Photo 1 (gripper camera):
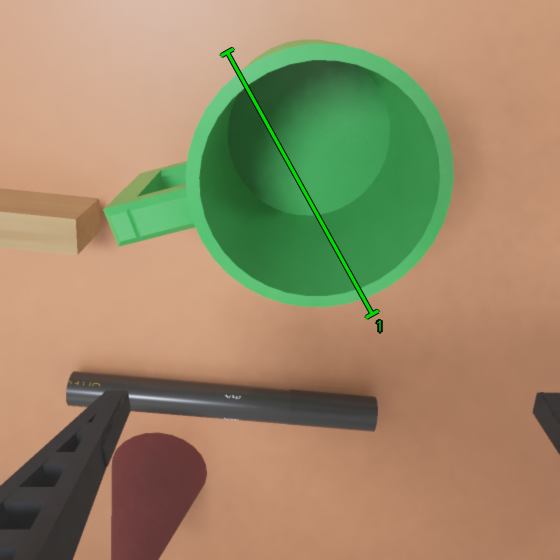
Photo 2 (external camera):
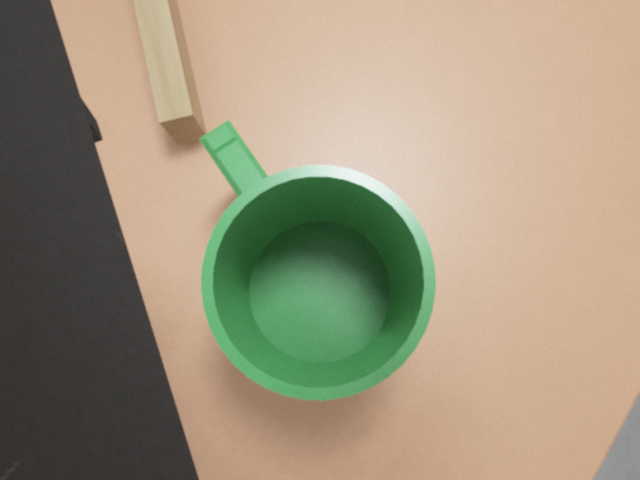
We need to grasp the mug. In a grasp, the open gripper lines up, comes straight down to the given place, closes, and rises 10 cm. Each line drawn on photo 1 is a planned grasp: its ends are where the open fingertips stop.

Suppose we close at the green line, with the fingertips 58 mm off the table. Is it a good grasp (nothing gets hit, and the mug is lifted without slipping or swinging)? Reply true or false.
true
